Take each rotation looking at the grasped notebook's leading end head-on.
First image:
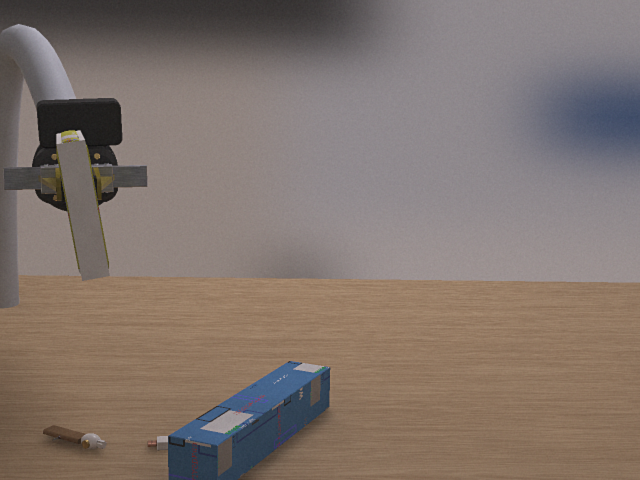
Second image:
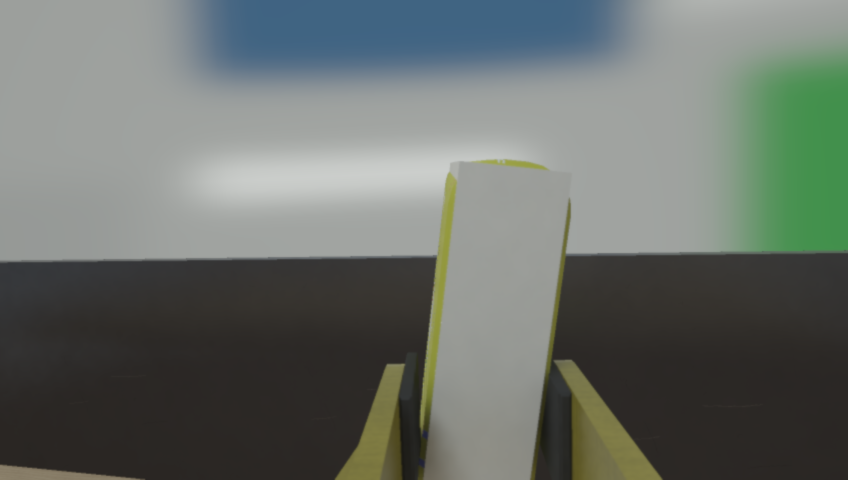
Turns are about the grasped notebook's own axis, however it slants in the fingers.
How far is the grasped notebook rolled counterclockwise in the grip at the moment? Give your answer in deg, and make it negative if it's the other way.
8.2
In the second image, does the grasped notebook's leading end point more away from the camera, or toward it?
Away
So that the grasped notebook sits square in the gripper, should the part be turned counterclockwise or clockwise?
Clockwise
